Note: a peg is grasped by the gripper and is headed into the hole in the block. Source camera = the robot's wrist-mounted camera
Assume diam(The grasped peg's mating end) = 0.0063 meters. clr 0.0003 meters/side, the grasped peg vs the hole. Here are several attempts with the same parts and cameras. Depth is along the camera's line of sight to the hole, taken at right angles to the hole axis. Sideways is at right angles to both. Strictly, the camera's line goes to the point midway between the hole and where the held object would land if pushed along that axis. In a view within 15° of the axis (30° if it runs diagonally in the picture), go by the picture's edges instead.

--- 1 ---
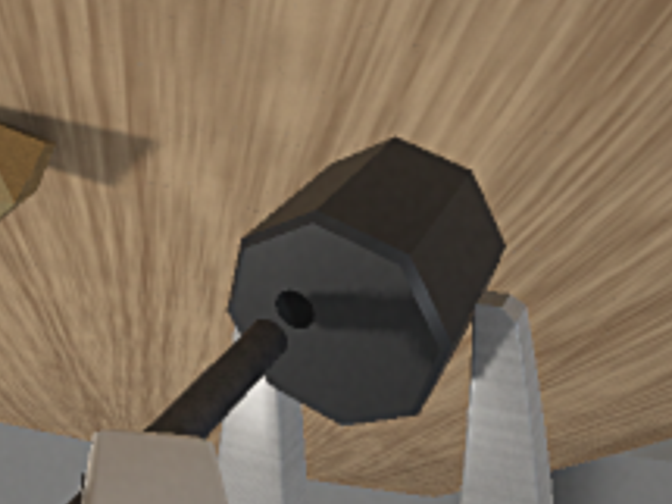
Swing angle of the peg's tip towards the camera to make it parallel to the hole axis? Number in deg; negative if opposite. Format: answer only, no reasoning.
0.0
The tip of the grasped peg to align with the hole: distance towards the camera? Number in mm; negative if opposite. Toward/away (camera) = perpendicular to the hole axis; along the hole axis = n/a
0.0
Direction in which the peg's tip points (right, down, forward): [0.60, -0.47, 0.65]

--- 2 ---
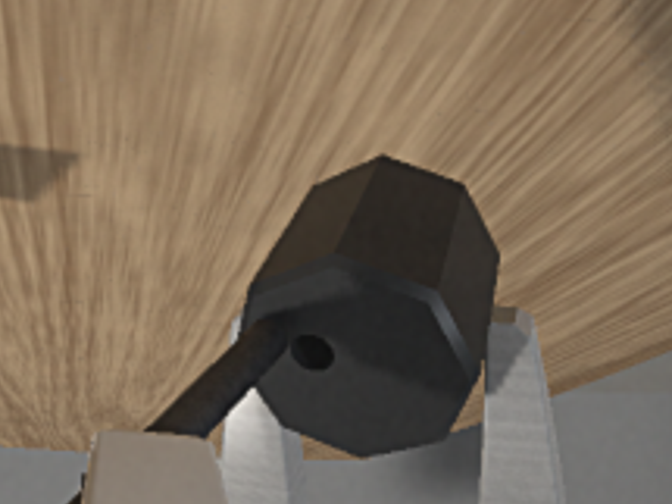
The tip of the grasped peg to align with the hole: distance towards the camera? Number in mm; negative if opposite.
-0.3
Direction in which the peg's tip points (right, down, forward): [0.60, -0.47, 0.65]

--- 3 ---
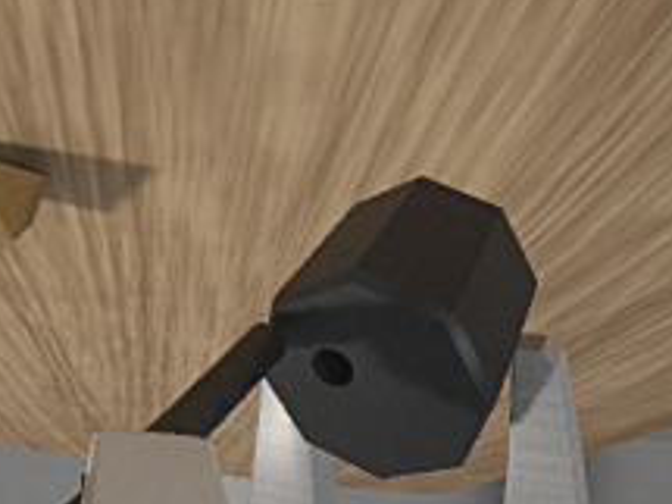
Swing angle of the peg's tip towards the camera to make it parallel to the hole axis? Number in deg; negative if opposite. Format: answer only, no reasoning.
1.1
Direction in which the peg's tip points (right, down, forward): [0.60, -0.45, 0.67]

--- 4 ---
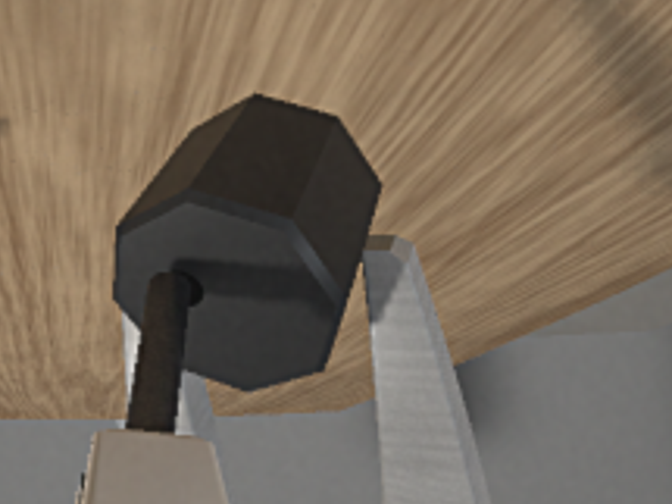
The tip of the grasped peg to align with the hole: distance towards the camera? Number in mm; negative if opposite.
-1.6
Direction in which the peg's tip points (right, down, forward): [0.11, -0.70, 0.70]

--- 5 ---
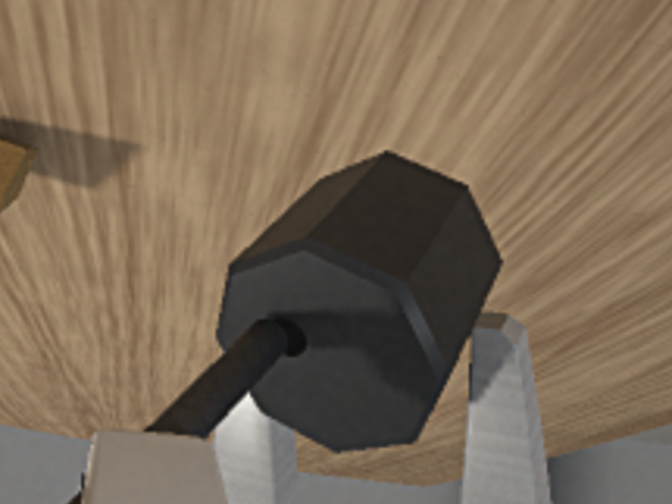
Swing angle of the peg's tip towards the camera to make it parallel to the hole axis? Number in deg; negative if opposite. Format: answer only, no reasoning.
0.0
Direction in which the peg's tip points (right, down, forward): [0.60, -0.47, 0.65]
